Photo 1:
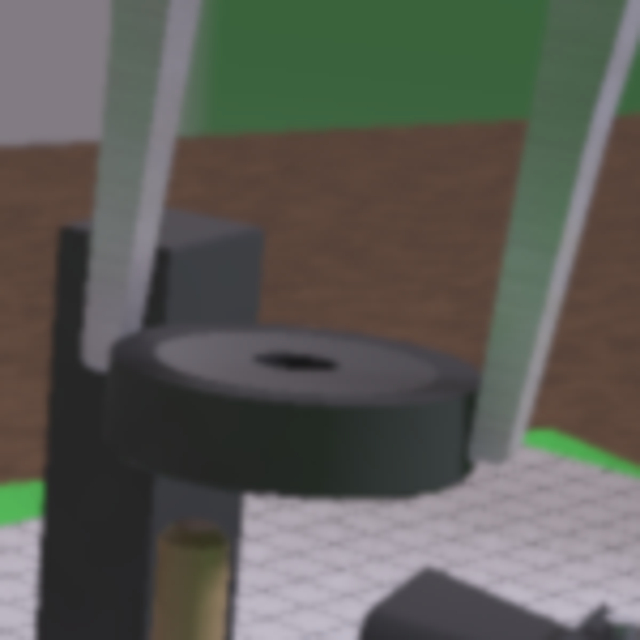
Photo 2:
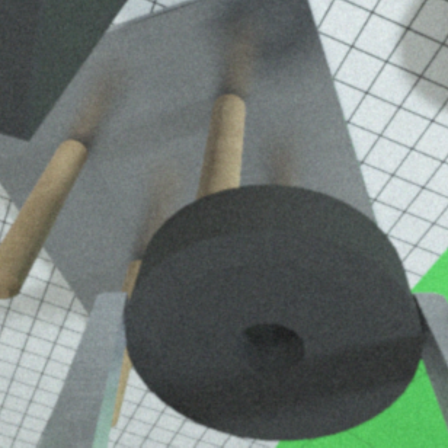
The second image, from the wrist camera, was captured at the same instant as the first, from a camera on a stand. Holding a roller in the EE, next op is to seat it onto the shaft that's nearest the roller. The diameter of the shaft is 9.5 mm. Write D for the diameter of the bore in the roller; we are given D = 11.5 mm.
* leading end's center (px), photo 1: (287, 455)
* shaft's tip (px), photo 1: (195, 524)
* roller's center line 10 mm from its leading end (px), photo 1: (294, 381)
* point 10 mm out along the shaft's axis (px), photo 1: (200, 452)
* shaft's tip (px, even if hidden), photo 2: (211, 242)
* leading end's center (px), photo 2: (270, 291)
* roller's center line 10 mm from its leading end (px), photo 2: (269, 335)
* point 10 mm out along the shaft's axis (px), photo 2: (206, 279)
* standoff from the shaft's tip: 11.7 mm
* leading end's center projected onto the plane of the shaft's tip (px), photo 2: (270, 246)
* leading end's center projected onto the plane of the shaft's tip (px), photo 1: (281, 540)
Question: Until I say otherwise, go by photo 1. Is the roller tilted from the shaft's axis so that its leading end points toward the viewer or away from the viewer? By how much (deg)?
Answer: toward, 2°
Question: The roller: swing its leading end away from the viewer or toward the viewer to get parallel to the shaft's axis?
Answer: away
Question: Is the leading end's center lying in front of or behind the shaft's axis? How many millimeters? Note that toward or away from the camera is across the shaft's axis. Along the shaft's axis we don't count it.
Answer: in front, 3.8 mm
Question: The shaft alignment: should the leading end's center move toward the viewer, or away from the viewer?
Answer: away
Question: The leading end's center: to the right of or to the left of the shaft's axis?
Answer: right
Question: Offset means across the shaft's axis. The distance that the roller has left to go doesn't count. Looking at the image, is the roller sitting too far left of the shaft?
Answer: No
